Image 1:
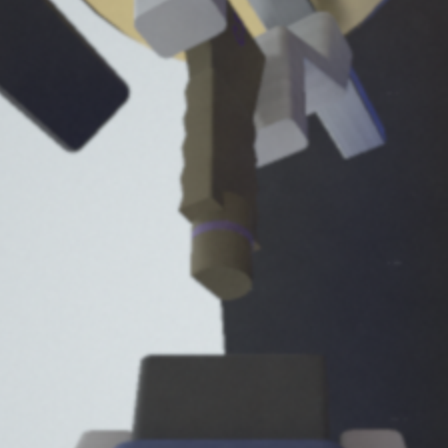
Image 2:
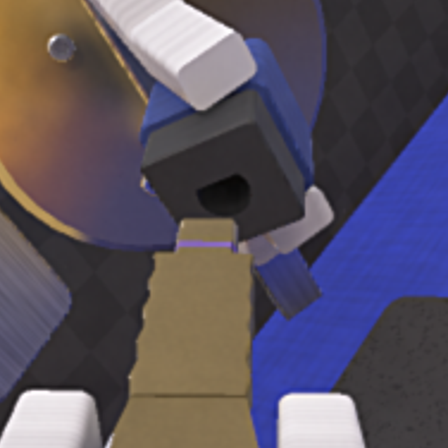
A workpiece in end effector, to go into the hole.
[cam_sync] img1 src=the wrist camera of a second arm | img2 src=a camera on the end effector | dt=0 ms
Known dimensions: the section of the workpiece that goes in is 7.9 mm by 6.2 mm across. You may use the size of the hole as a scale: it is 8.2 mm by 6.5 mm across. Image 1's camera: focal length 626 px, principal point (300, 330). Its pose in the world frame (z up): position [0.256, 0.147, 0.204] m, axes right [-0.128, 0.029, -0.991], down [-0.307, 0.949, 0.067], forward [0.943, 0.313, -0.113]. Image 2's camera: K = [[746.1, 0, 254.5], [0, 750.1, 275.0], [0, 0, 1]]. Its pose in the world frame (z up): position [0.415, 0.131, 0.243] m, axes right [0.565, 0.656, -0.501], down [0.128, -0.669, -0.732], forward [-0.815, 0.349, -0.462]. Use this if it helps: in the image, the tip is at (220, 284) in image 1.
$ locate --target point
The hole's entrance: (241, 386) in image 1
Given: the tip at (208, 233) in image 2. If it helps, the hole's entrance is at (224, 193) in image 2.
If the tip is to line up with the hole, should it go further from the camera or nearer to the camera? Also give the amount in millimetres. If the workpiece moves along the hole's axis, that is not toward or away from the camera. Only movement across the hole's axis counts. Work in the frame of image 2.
further, 2.7 mm
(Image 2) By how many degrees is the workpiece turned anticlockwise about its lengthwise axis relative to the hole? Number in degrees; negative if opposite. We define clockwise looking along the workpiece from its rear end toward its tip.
-27
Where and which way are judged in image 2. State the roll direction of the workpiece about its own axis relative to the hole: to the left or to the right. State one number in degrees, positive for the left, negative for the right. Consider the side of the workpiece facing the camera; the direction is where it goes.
-27
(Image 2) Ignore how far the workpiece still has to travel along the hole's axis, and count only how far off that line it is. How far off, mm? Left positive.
1.5 mm
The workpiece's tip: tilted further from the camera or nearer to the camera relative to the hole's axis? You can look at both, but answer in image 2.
further
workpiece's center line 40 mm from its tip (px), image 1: (222, 61)
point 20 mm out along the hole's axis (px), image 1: (247, 236)
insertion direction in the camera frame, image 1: [0.00, 0.90, -0.44]
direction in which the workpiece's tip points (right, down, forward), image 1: [0.05, 0.88, -0.48]
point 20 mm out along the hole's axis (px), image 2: (214, 283)
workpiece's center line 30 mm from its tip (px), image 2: (190, 401)
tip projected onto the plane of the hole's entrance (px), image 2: (215, 177)
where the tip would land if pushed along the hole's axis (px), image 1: (214, 386)
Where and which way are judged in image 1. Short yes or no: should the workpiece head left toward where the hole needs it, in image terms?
No
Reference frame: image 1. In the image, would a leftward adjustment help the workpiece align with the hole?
No
